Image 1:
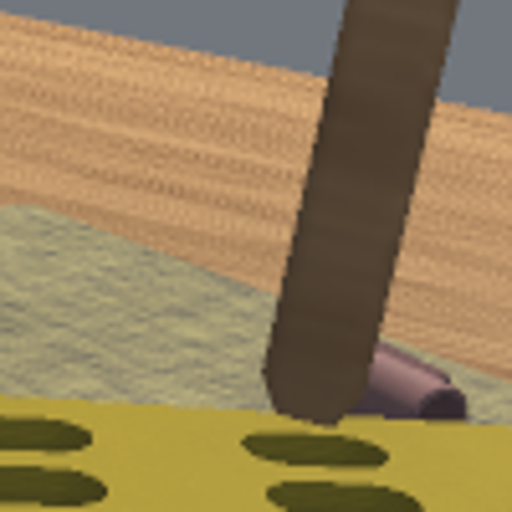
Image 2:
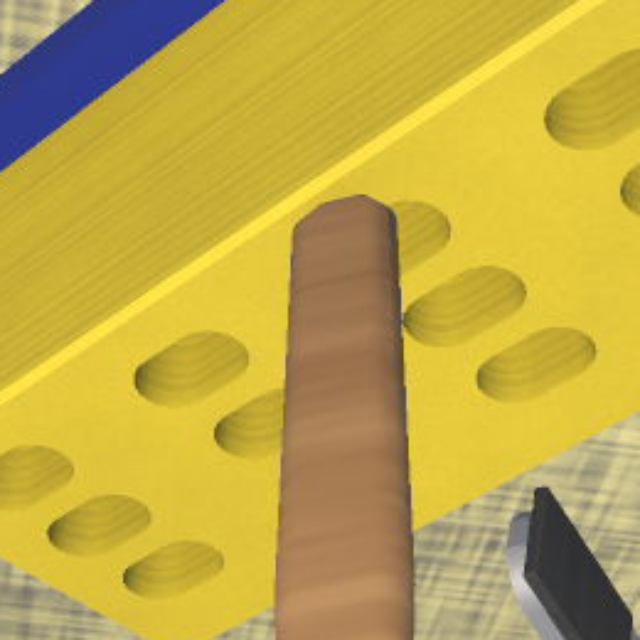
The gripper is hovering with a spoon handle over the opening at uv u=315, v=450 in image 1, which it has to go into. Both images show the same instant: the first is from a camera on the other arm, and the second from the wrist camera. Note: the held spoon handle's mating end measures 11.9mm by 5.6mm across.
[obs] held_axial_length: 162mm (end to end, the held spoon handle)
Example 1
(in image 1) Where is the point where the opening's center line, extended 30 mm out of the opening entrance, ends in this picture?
(357, 173)
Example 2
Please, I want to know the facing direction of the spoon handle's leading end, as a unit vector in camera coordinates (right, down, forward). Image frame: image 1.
[-0.22, 0.95, 0.20]
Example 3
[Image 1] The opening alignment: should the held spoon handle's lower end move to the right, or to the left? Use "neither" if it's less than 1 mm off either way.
right
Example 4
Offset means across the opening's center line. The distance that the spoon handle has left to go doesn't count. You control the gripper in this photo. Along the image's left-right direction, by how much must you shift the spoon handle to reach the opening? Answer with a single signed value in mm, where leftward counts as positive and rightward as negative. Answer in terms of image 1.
-2 mm
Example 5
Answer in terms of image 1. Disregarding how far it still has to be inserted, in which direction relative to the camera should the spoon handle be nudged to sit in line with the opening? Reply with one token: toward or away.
toward
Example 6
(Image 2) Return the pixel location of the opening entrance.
(387, 245)
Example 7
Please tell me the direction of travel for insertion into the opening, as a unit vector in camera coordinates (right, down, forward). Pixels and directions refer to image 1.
[-0.13, 0.92, 0.38]
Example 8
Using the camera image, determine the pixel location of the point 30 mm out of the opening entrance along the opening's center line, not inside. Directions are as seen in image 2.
(396, 449)
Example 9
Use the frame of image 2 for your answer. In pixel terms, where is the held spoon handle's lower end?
(344, 211)
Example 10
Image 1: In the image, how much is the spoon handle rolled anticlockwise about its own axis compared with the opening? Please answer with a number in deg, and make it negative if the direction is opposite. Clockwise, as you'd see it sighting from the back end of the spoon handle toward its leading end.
-26
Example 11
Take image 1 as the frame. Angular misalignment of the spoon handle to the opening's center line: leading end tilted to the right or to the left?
left
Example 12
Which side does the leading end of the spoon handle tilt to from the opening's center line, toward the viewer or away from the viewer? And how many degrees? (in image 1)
toward, 11°
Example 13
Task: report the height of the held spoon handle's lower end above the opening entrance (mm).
1 mm
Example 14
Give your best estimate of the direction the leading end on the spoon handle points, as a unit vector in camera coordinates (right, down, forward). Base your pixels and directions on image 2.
[0.00, -0.52, 0.85]
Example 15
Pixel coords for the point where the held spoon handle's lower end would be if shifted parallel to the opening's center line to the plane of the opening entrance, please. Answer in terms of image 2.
(344, 207)
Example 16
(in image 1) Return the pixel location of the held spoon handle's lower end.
(304, 419)
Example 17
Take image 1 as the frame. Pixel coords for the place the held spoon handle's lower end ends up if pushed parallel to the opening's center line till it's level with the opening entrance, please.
(303, 424)
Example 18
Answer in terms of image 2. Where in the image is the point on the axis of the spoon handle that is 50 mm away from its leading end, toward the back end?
(344, 506)
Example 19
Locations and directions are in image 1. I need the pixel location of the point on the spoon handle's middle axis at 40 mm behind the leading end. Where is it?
(389, 56)
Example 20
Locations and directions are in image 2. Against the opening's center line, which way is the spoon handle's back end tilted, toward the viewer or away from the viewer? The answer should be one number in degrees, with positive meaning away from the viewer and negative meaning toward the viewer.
-12
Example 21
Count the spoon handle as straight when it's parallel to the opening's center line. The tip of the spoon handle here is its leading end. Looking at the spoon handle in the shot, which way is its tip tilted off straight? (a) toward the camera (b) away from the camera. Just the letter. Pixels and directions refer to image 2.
b
